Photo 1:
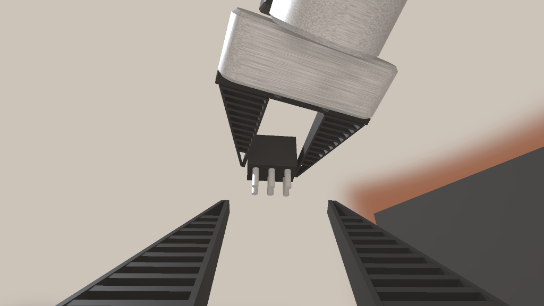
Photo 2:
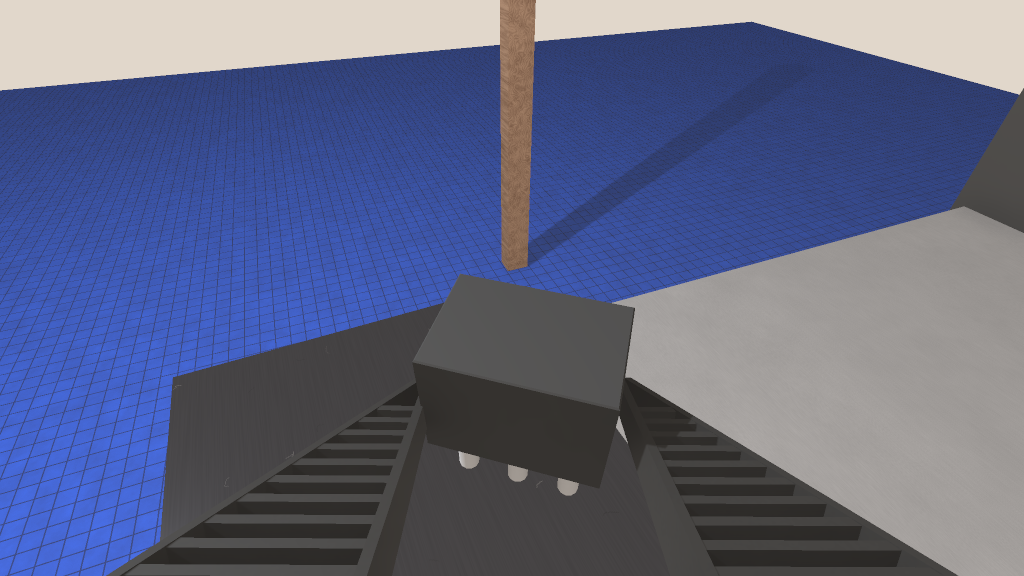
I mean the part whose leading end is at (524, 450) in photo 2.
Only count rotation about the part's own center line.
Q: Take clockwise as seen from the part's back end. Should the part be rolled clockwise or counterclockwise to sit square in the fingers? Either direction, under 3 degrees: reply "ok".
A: Counterclockwise
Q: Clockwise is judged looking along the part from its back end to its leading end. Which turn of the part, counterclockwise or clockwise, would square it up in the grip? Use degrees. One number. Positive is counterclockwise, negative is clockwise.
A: +16
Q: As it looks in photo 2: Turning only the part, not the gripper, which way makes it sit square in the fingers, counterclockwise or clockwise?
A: Counterclockwise
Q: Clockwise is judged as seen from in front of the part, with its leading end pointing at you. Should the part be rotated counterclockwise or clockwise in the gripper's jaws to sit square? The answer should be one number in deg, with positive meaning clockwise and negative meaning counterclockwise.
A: +16
